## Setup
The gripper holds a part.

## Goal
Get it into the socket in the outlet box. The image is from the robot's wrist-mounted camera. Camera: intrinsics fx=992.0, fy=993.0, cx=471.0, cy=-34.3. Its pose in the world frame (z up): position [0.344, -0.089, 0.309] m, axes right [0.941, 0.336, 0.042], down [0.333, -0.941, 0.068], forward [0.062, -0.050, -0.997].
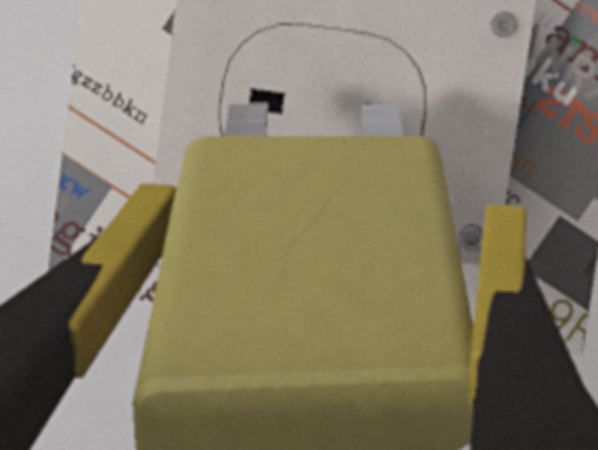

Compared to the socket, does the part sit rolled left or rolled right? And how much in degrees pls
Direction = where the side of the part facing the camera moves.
left, 5°

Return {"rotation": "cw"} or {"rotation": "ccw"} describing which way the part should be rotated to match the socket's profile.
{"rotation": "cw"}

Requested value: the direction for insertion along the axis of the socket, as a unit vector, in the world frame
[0.00, 0.00, -1.00]

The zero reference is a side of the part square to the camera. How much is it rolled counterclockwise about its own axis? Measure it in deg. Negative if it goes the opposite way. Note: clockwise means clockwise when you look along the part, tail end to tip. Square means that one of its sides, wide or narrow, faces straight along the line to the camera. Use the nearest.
-1

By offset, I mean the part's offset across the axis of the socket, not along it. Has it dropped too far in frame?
No

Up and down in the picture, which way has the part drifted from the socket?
Up

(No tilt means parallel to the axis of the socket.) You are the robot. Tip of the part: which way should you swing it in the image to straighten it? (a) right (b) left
a

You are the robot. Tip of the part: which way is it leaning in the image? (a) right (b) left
b

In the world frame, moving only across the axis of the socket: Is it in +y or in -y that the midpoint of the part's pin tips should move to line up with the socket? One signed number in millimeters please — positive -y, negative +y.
4.4

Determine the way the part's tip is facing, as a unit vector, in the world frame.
[-0.21, 0.29, -0.93]

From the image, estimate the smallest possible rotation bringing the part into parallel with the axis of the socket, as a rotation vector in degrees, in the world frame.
[-17, -12, 0]

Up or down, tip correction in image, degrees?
Down 20°

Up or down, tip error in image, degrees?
Up 20°

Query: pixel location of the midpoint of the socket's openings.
(323, 109)

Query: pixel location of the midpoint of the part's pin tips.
(314, 112)

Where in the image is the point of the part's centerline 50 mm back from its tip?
(313, 330)

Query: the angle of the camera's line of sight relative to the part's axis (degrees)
33°

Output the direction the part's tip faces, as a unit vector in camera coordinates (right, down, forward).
[-0.14, -0.41, 0.90]

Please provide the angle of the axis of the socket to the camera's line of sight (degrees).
13°

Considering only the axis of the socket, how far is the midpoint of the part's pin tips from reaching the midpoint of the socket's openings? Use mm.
Unclear from nearly end-on: roughly 19 to 39 mm. A side view would help.

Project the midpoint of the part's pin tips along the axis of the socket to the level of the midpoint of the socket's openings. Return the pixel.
(328, 86)
